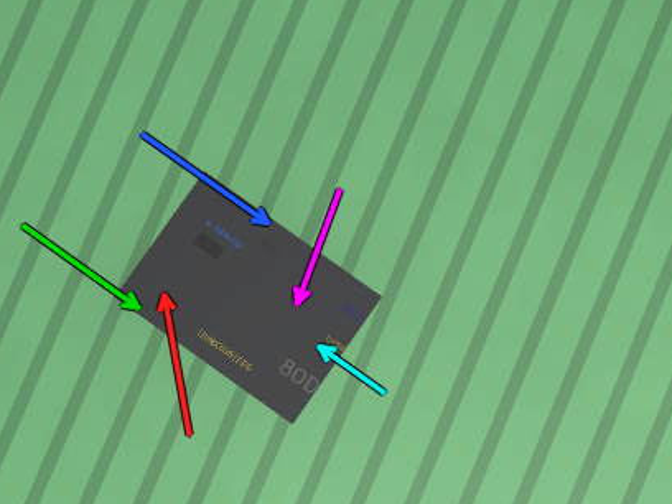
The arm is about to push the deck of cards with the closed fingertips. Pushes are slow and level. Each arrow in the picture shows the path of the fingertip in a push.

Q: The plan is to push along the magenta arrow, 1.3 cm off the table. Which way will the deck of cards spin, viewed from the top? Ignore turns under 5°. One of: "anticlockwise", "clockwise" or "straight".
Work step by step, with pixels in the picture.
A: The push goes from [339, 190] to [297, 302].
In the picture, it goes mostly down.
The center of mass is at [249, 295].
The push's line passes right of the center of mass.
Pushing down, right of the center of mass, turns it clockwise.
Answer: clockwise
